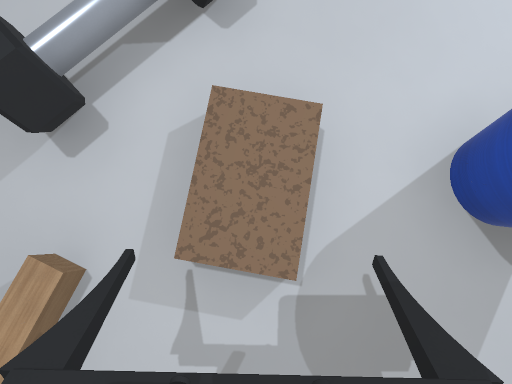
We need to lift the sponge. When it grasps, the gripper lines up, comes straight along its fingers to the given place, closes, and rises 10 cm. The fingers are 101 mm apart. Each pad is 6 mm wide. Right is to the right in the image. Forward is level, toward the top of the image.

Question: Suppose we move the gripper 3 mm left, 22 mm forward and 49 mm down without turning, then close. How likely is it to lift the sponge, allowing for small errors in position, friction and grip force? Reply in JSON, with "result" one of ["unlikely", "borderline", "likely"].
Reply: {"result": "likely"}

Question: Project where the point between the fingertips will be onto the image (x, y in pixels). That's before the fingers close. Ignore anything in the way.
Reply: (248, 214)

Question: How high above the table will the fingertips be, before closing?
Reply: 8 mm

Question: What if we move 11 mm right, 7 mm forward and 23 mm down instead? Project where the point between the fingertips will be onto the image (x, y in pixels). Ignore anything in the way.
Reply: (275, 239)

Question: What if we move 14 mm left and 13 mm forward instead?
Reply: (221, 225)

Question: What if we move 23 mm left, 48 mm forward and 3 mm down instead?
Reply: (205, 148)

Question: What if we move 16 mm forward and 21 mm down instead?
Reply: (254, 221)

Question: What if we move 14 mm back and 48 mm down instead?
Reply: (254, 277)

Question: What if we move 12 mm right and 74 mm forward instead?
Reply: (279, 94)

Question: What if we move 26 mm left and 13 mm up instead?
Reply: (184, 258)
